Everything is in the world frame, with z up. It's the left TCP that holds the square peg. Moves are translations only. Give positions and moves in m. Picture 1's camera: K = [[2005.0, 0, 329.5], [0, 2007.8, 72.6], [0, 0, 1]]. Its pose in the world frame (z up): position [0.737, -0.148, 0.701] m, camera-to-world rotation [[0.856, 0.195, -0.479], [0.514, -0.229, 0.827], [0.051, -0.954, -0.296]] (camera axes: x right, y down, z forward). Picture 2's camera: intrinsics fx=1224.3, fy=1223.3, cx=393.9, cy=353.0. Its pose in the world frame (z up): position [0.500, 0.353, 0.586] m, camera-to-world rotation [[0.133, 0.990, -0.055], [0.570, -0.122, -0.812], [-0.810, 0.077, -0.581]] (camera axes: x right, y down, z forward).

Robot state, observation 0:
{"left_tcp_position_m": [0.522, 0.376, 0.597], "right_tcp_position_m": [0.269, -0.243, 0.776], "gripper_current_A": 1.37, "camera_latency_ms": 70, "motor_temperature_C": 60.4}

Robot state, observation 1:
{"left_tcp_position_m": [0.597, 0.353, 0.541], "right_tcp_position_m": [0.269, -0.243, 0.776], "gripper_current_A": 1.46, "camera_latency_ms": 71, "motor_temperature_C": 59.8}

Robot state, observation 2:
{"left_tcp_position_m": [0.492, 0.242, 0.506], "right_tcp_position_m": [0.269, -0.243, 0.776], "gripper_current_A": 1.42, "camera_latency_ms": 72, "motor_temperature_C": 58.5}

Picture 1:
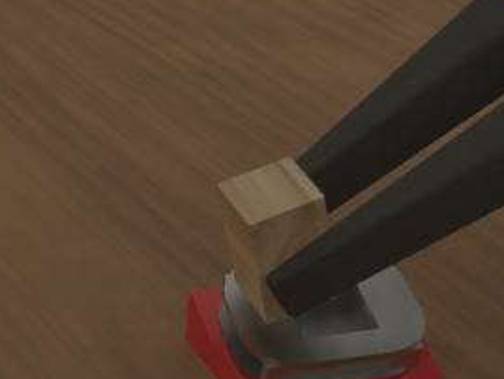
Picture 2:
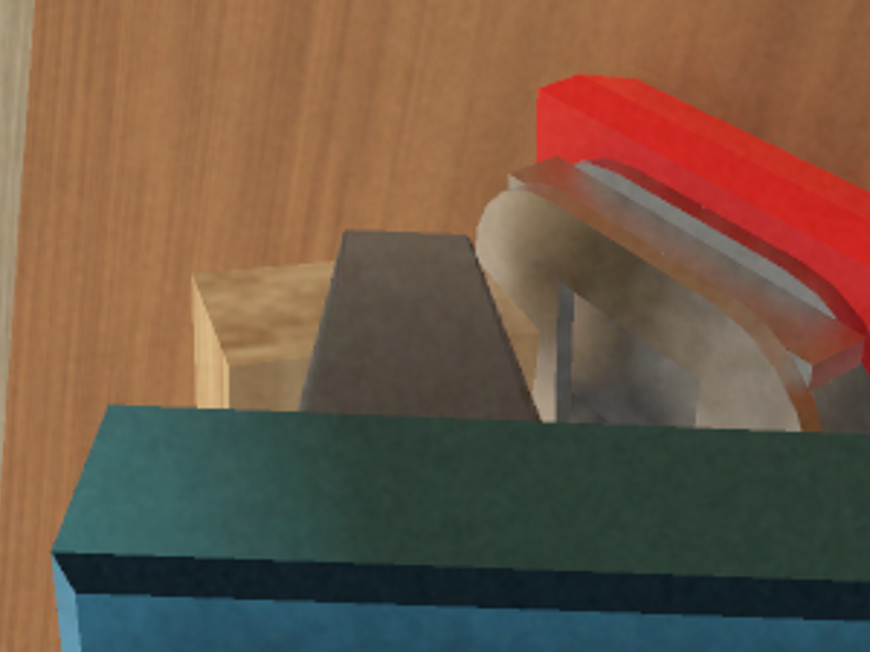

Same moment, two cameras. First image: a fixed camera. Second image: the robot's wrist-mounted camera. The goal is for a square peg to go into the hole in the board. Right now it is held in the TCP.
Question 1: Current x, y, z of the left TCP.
[0.492, 0.242, 0.506]

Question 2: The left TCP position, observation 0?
[0.522, 0.376, 0.597]

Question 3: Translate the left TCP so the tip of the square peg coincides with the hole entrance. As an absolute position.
[0.498, 0.253, 0.499]

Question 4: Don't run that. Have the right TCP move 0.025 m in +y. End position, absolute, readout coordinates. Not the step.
[0.269, -0.218, 0.776]
